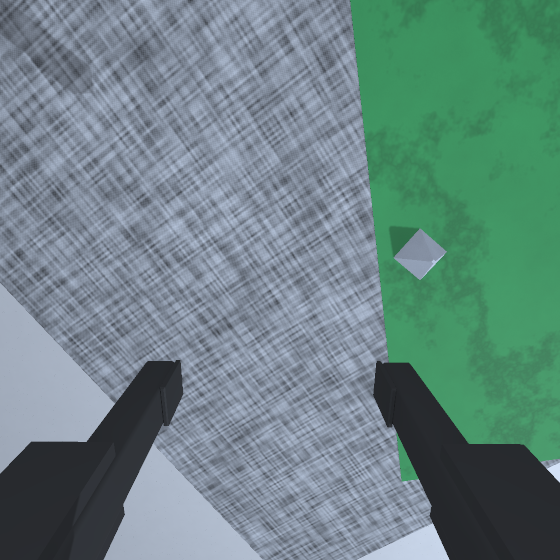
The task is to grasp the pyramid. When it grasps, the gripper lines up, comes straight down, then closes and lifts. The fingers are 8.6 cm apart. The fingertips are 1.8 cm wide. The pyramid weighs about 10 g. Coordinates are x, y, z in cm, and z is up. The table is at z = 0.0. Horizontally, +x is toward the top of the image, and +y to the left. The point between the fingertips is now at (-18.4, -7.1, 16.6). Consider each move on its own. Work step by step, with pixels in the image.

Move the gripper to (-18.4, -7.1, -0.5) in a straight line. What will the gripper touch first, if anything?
Path of the gripper's tip: (278, 377) to (279, 276)
Height above the table: 16.6 cm to -0.5 cm
After 16.7 cm, a finger hits the table at (326, 269).
Answer: The table

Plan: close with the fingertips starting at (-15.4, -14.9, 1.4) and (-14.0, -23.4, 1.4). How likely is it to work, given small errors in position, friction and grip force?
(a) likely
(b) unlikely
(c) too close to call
Open fingertips: (369, 249) and (470, 233)
Their height above the table: 1.4 cm
Way in: clear.
The fingers overlap it by 0.7 cm from their tips.
They meet a corner or a slope.
That's too steep for friction to hold.
Answer: b
